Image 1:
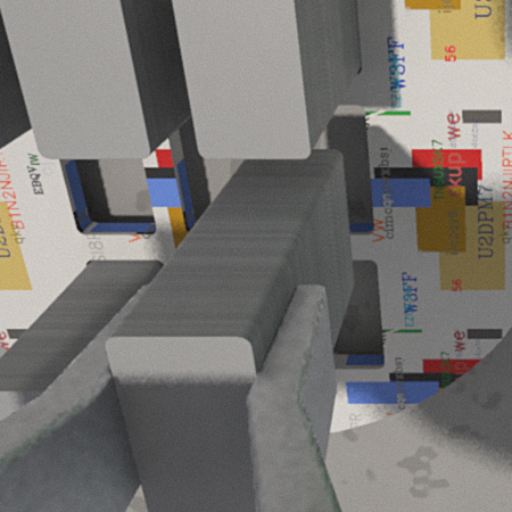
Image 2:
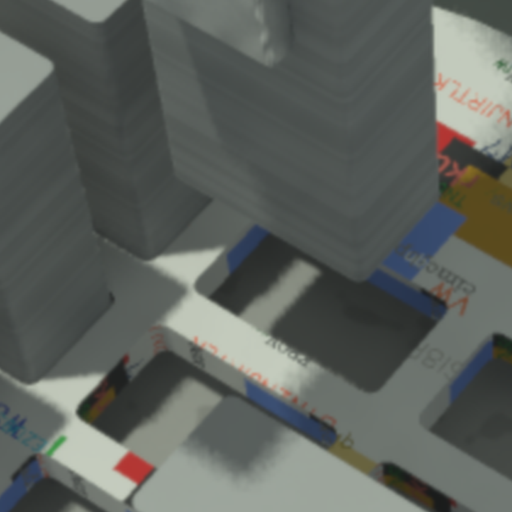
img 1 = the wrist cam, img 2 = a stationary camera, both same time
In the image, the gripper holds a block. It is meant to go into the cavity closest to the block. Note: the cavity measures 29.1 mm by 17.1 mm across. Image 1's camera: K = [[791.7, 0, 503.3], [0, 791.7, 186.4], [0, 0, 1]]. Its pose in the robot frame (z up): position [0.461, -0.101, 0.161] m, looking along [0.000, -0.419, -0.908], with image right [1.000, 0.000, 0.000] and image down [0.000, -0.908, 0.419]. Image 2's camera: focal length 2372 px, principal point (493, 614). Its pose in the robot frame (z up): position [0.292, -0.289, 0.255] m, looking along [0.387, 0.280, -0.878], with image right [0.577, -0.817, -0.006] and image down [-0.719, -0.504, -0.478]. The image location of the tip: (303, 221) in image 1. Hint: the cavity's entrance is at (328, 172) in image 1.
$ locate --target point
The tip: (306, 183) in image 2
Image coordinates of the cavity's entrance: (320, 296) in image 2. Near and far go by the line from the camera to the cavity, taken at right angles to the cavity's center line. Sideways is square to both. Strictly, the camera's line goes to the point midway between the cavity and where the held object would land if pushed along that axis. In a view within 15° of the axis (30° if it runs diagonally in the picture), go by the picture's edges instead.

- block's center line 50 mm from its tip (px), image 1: (210, 409)
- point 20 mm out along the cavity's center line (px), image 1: (306, 216)
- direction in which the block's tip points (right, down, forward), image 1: [0.00, -0.42, 0.91]
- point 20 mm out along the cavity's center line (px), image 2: (308, 196)
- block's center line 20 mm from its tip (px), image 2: (293, 68)
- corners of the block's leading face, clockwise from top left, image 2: (254, 86), (444, 193), (361, 285), (169, 173)
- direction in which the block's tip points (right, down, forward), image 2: [0.00, 0.48, 0.88]
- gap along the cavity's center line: 22 mm
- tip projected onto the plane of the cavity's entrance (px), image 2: (319, 296)
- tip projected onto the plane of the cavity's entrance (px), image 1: (328, 172)
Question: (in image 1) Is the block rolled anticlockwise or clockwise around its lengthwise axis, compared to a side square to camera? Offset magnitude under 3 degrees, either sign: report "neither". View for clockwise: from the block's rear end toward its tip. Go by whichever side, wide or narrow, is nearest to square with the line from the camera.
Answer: anticlockwise
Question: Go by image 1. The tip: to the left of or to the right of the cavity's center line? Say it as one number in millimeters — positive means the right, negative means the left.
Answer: 0
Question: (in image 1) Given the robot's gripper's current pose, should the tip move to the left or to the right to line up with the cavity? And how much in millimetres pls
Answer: 0 mm
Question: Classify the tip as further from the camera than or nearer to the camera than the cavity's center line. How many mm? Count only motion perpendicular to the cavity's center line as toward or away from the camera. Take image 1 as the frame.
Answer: 0 mm
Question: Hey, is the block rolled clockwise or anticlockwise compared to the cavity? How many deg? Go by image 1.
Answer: 0 degrees
